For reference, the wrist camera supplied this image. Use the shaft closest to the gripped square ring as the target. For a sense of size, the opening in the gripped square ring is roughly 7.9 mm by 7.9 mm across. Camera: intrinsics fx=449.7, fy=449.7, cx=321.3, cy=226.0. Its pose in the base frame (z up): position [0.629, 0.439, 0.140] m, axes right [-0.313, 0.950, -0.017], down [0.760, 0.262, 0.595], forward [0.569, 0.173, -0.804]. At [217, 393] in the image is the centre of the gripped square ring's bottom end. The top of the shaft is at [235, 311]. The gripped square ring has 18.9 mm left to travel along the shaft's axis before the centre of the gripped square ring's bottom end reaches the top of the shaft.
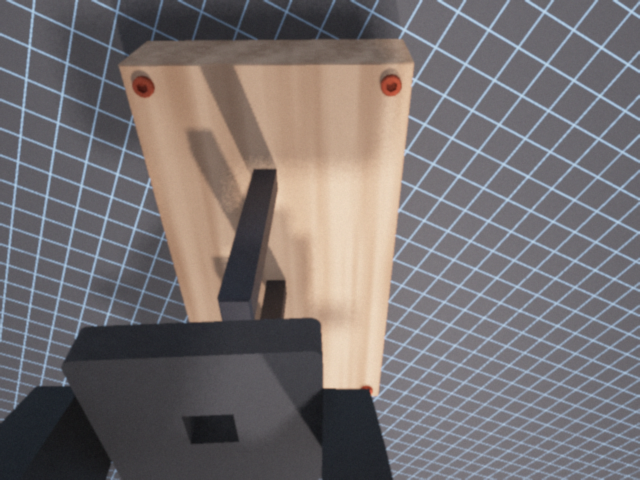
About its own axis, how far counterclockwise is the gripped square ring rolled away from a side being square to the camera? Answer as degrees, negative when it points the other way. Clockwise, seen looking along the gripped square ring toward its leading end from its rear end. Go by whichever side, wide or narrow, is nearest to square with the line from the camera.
14
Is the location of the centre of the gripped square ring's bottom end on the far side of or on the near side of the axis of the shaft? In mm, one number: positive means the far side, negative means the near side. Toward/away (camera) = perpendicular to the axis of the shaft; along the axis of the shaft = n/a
0
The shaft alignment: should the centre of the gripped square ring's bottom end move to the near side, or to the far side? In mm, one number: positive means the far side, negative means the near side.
0
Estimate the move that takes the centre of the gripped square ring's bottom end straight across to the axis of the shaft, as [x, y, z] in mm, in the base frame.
[0.5, -0.1, 0.0]
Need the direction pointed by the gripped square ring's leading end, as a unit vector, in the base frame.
[0.04, -0.05, -1.00]
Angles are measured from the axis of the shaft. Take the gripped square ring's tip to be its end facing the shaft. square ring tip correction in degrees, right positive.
3
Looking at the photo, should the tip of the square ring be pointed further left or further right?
It should be pointed further right.
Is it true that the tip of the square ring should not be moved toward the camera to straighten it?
No
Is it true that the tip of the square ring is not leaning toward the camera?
Yes
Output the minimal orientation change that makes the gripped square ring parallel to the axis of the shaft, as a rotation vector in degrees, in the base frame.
[3, 2, 0]
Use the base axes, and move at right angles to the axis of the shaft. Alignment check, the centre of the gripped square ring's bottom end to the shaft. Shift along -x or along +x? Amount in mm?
0 mm
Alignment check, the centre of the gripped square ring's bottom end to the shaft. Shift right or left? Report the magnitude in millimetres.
0 mm
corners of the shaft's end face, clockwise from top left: [219, 301], [248, 301], [251, 321], [223, 321]
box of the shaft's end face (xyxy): [219, 301, 251, 321]
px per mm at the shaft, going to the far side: 3.3
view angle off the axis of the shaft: 48°
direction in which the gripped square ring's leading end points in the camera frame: [-0.04, -0.58, 0.82]
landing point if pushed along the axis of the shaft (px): [236, 310]
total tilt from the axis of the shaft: 4°
